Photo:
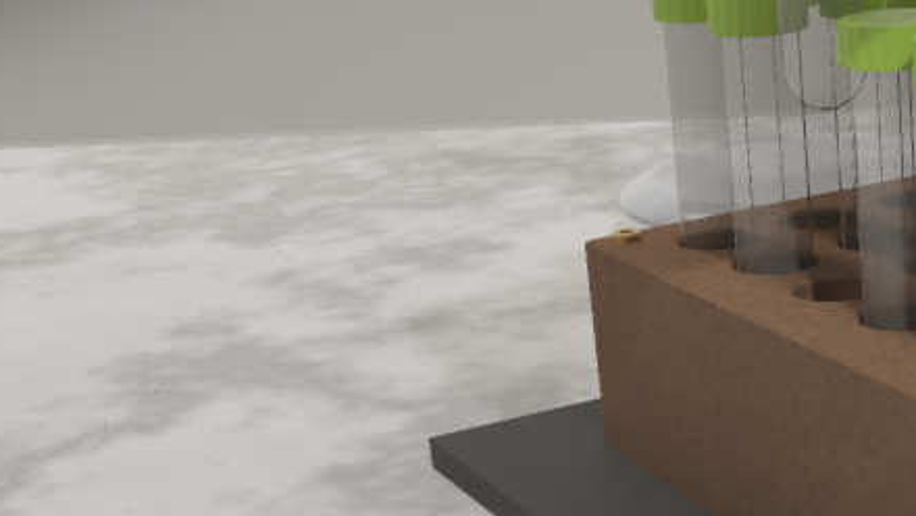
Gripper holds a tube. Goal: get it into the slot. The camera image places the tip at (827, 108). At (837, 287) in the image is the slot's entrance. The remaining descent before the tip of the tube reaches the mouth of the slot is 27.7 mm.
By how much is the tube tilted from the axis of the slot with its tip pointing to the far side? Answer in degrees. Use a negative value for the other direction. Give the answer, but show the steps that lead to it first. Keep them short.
If it were straight, the tube would be seen about 79° from end-on
It's seen about 78° from end-on
Its rear end leans 79 - 78 = 1° to the near side, so its tip points to the far side
Final answer: 1

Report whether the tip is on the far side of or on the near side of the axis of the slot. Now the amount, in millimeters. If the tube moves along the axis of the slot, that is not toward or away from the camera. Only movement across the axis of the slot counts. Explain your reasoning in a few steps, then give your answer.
Tip at (827, 108), slot at (837, 287)
Gap along the axis ≈ 27.7 mm
Pushed straight in, it lands at (837, 288)
Its miss has a component of 0.4 px to the near side
Scale that way ≈ 1.8 px/mm
Offset = 0.4 / 1.8 = 0.2 mm
Final answer: Near side, 0.2 mm

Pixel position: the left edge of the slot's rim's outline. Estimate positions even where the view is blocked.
(793, 290)

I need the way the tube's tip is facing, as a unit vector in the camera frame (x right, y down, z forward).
[0.07, 0.92, 0.38]

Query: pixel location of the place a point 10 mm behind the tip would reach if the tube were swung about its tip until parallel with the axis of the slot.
(823, 41)

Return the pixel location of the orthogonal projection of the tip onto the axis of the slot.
(826, 108)

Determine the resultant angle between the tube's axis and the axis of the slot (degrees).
0°
